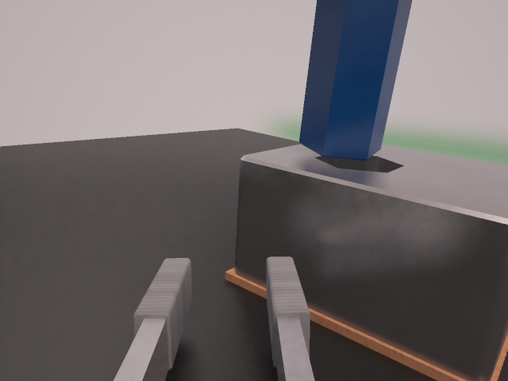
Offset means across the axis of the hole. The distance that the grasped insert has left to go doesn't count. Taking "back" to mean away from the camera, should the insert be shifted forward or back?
forward
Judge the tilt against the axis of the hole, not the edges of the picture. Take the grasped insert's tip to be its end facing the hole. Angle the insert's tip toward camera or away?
toward
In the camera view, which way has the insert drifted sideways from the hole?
To the left
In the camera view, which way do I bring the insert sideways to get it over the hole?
To the right
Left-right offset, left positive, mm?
9.0 mm
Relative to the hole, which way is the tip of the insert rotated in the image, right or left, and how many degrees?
Left, 3 degrees
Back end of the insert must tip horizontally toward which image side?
Left
